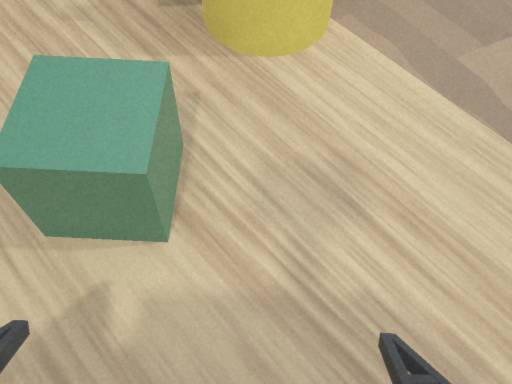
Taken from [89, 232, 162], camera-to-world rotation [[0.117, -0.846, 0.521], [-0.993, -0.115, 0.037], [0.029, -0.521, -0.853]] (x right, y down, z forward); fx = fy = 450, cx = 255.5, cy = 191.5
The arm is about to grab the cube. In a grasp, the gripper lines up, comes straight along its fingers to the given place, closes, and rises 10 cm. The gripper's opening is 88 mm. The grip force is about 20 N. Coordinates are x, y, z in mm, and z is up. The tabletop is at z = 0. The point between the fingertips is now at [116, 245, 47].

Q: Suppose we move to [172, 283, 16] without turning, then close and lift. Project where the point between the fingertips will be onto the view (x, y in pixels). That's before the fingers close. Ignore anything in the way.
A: [137, 190]

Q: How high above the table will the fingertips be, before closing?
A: 16 mm

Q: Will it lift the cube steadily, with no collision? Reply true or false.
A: true

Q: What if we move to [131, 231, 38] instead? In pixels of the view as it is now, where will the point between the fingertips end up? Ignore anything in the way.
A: [264, 292]

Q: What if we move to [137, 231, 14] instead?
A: [263, 299]

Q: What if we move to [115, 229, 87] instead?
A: [275, 292]

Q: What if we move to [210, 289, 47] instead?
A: [128, 57]

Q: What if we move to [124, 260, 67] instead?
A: [138, 264]

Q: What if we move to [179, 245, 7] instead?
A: [237, 198]

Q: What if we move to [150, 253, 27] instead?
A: [201, 240]

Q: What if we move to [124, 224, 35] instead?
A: [283, 325]
